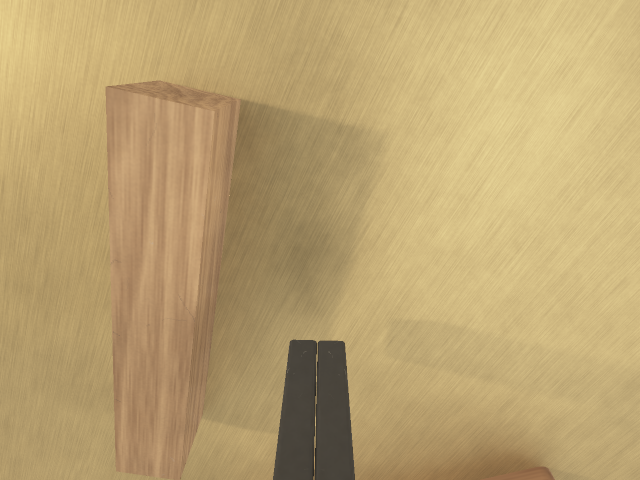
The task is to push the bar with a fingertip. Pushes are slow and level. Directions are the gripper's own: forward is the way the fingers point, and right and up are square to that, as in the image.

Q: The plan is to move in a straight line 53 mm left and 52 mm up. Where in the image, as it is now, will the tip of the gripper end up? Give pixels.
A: (102, 191)

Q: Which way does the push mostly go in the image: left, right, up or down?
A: left

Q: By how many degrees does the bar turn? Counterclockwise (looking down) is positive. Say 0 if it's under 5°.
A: 26
